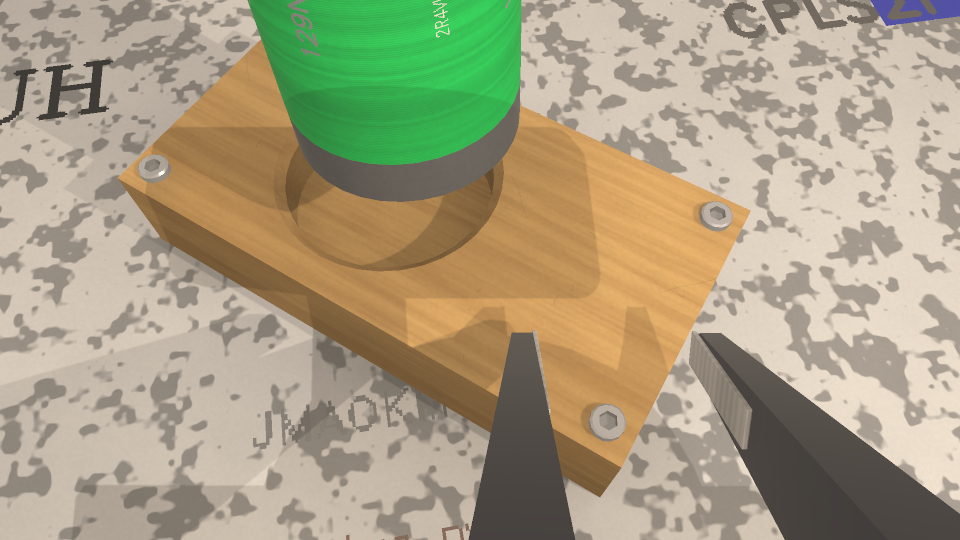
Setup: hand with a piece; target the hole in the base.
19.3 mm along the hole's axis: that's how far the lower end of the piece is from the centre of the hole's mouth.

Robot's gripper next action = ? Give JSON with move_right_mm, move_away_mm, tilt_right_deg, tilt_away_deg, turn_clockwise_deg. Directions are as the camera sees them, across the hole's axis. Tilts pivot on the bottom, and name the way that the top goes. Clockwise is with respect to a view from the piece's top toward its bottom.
{"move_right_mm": -5.3, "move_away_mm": 4.3, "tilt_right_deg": 2, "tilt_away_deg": -5, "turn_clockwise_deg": 0}
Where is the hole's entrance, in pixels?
[389, 170]
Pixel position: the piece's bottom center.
[409, 122]
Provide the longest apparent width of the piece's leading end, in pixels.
198
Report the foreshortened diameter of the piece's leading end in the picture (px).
143
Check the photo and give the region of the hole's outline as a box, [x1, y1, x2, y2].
[283, 91, 493, 261]
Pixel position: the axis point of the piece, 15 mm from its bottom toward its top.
[398, 57]
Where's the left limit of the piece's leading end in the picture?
[310, 137]
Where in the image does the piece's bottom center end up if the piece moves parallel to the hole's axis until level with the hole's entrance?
[417, 183]
